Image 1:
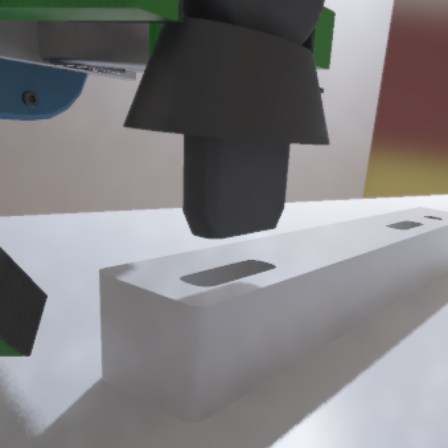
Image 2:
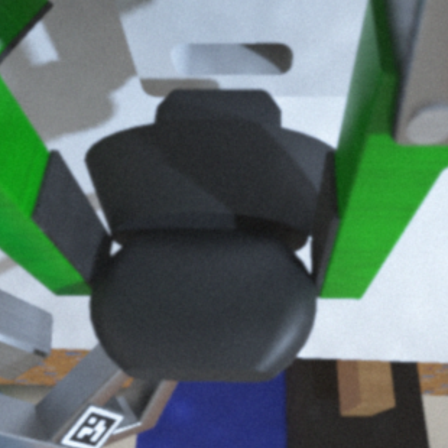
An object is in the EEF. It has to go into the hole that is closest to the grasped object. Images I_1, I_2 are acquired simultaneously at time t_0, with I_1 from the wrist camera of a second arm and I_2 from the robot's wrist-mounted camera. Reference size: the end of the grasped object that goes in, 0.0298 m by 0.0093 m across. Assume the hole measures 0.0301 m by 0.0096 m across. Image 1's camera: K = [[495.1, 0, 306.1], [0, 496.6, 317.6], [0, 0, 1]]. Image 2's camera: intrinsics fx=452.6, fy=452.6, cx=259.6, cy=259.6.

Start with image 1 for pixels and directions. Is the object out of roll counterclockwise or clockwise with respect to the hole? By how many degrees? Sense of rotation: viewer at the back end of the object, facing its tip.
0°

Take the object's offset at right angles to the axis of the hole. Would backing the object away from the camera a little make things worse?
No

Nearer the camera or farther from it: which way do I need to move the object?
Farther from it.

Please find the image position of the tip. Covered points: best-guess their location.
x=236, y=230

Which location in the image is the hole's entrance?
x=231, y=271

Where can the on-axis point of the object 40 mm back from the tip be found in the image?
x=247, y=33

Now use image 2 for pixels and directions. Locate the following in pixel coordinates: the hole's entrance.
x=232, y=59

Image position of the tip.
x=220, y=101

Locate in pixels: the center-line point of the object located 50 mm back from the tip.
x=206, y=290

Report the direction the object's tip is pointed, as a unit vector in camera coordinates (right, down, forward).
[0.02, -0.89, 0.45]

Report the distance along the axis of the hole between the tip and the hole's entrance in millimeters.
11.1 mm

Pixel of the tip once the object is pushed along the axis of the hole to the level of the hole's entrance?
x=222, y=68

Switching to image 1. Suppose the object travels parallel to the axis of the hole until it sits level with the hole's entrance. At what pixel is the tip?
x=233, y=276
